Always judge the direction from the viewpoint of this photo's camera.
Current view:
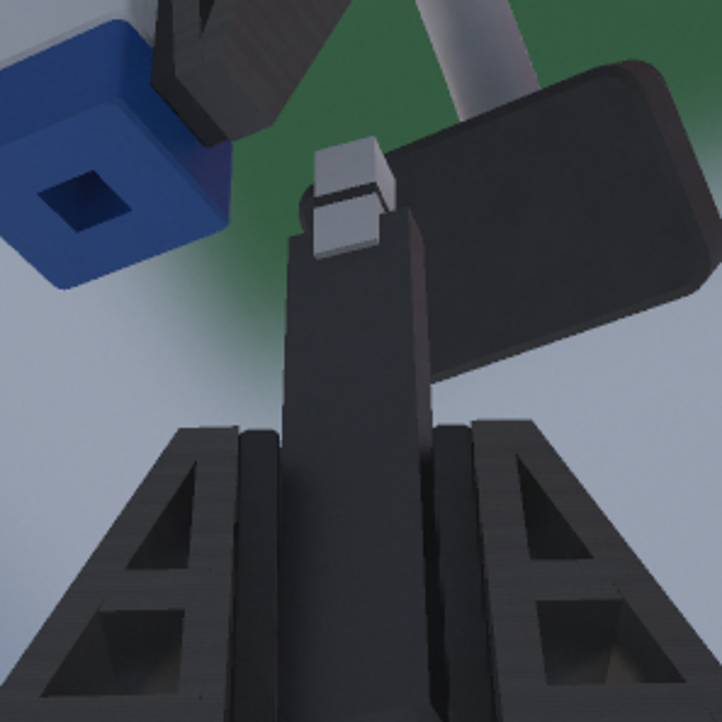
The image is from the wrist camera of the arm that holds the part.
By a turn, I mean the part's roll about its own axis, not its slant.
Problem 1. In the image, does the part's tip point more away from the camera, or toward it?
away

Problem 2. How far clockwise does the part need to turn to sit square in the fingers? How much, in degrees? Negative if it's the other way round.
18

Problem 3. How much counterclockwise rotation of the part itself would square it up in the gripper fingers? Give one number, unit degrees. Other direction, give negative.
-18
